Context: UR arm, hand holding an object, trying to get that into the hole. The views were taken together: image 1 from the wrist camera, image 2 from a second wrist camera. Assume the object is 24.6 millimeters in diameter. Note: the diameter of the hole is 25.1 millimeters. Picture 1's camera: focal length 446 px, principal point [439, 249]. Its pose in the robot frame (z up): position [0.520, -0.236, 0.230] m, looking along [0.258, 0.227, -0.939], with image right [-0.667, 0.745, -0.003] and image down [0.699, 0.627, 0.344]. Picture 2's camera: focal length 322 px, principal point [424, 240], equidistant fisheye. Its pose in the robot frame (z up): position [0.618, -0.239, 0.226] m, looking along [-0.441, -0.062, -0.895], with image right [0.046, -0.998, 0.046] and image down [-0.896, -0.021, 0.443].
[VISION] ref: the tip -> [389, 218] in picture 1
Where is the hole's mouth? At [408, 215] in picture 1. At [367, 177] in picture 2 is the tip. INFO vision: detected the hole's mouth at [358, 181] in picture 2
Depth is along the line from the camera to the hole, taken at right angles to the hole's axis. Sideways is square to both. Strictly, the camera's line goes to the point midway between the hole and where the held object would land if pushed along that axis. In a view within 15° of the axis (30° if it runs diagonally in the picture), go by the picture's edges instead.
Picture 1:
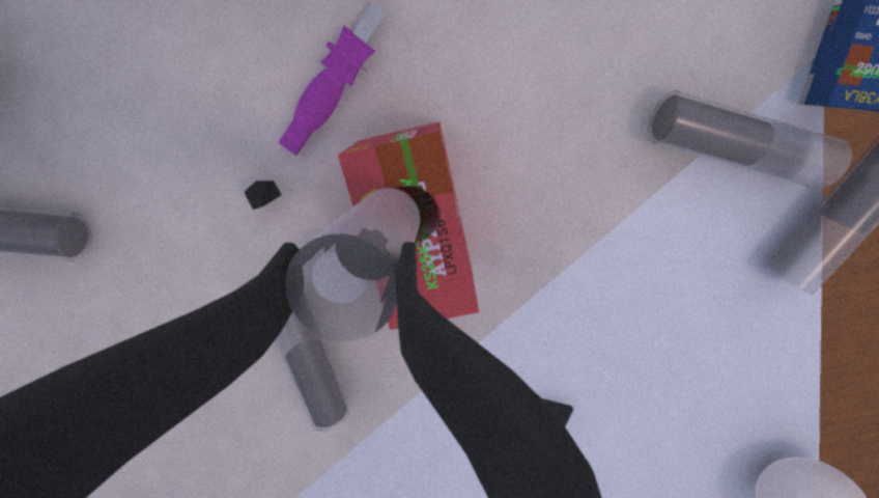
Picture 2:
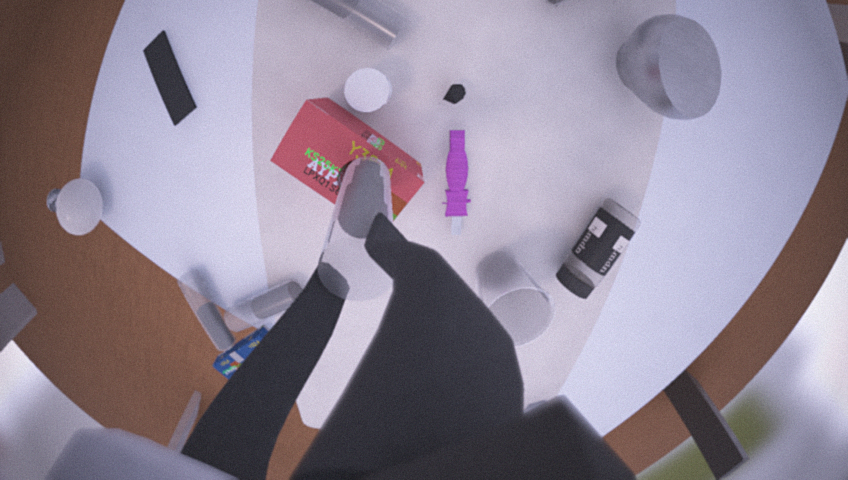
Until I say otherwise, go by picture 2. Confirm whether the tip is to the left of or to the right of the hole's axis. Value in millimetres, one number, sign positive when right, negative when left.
3.6
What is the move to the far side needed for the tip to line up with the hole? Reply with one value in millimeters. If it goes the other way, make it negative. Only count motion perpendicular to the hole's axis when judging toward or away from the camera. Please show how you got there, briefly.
Picture 2: tip at [367, 177], hole at [358, 181]
Picture 1: tip at [389, 218], hole at [408, 215]
Let g be the gap along the axis, d the offset away from picture 2's camera, and s the offset to the right in picture 2
s ≈ 3.6 mm
In picture 2 it looks -4.1 mm out along the axis: 0.31 g + 0.95 d - 0.03 s = -4.1
In picture 1 it looks 2.9 mm out along the axis: 0.28 g - 0.57 d - 0.77 s = 2.9
Solving: g = 7.0 mm, d = -6.5 mm
Answer: 6.5
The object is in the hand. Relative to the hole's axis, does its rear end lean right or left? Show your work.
Tip at [367, 177]
50 mm back along its center line: [362, 218]
If it were straight, that would be at [352, 210]
The difference has a component of 12.2 px right
At about 2.48 px/mm, that's 12.2 / 2.48 = 4.9 mm
Its rear end leans asin(4.9 / 50) = 6° that way, so its tip points left
Answer: right
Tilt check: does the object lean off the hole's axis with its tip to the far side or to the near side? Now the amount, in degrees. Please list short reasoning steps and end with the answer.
Tip at [367, 177]
50 mm back along its center line: [362, 218]
If it were straight, that would be at [352, 210]
The difference has a component of 3.5 px to the far side
At about 2.29 px/mm, that's 3.5 / 2.29 = 1.5 mm
Its rear end leans asin(1.5 / 50) = 2° that way, so its tip points to the near side
Answer: near side, 2°
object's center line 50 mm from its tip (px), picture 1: [369, 248]
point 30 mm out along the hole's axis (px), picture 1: [403, 238]
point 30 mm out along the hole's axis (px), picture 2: [349, 198]
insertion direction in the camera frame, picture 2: [-0.05, -0.44, 0.90]
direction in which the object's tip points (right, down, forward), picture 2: [-0.12, -0.51, 0.85]
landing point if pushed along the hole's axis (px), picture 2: [368, 174]
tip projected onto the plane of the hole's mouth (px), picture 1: [391, 213]
